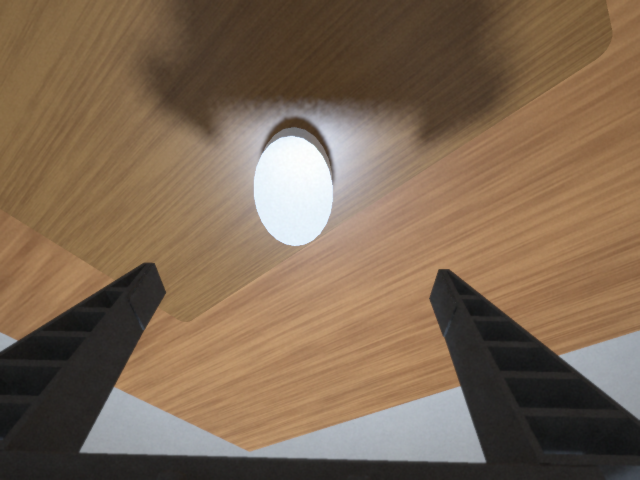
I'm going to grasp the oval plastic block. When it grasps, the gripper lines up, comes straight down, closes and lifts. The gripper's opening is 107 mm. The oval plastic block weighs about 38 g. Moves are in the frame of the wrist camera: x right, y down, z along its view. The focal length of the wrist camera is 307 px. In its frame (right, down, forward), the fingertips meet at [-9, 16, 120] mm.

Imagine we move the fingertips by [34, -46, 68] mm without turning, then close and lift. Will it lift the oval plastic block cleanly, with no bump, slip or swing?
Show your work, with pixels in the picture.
Open fingertips: [272, 190] and [447, 193]
Their height above the table: 9 mm
Way in: a finger hits the oval plastic block at [271, 206].
Answer: No
